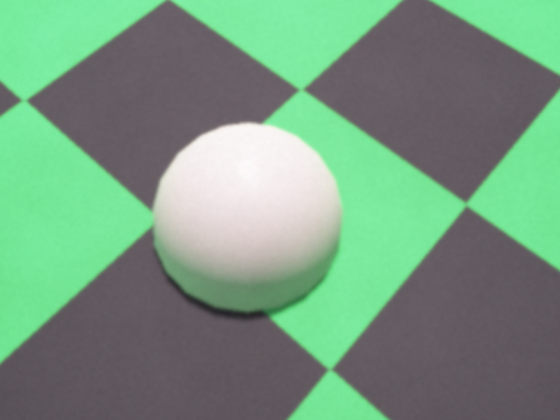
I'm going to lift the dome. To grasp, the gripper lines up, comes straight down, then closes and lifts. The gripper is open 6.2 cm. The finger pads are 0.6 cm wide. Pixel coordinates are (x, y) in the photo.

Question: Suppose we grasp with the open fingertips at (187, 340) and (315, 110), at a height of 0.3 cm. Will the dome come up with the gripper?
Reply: Yes.
